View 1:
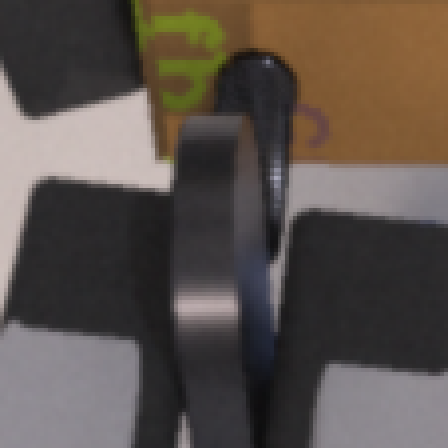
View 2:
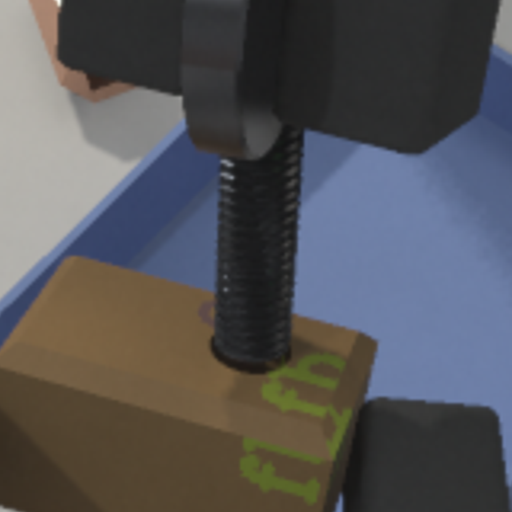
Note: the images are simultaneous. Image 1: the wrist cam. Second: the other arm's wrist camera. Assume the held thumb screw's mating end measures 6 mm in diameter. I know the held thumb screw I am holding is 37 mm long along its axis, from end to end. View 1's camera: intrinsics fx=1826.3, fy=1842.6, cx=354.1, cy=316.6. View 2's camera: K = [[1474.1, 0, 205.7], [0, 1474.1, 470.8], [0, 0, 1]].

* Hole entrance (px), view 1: [257, 87]
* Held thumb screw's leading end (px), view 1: [256, 92]
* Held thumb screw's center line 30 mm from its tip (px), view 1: [225, 345]
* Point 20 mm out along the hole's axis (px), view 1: [210, 240]
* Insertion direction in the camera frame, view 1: [0.11, -0.59, 0.80]
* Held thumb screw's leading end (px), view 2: [252, 342]
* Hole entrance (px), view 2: [250, 348]
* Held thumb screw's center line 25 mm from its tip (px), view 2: [267, 28]
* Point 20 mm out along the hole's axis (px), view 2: [287, 112]
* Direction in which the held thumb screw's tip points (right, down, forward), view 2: [-0.02, 0.77, 0.64]
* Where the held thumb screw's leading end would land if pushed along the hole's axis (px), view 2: [251, 347]
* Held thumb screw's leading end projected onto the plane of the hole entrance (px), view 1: [257, 89]
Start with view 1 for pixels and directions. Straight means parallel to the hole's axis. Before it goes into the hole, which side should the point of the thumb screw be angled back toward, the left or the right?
It should be angled back toward the right.
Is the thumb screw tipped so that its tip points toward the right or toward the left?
Its tip points toward the left.
